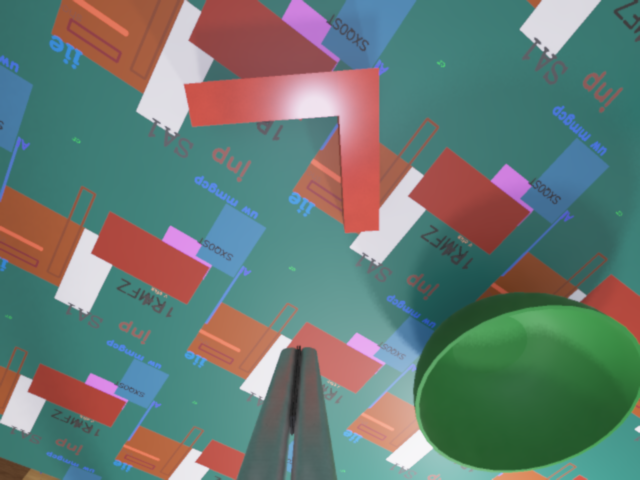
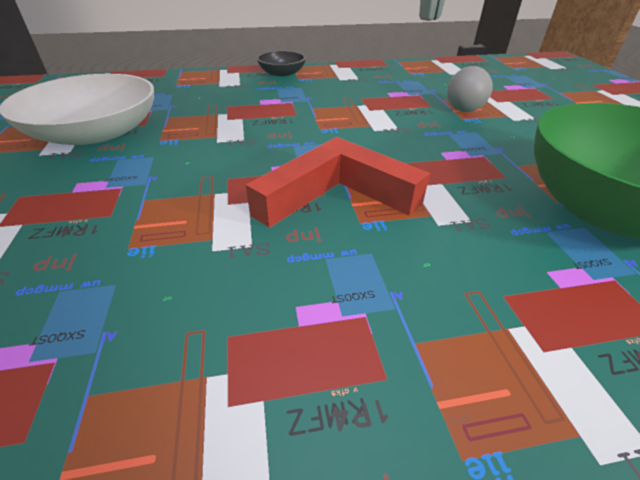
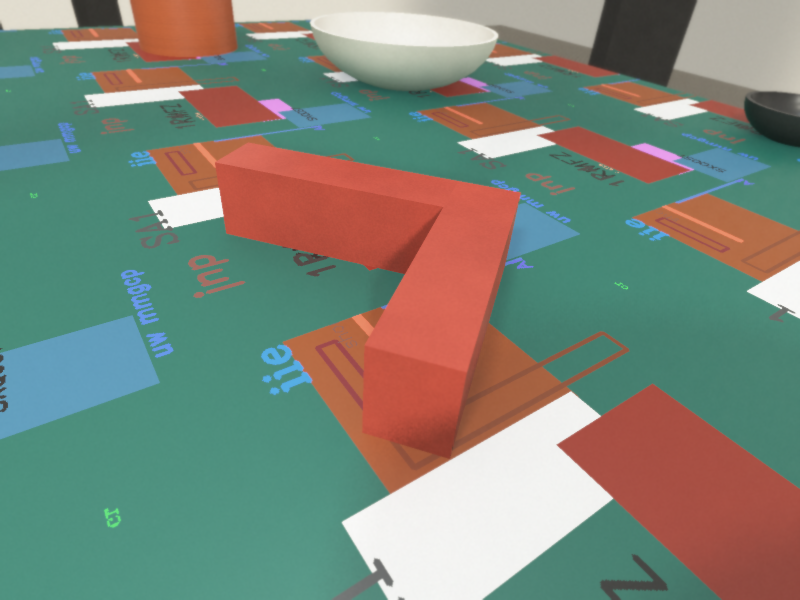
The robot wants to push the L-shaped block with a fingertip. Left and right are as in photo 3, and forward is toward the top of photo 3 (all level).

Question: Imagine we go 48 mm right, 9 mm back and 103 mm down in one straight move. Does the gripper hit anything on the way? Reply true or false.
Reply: false
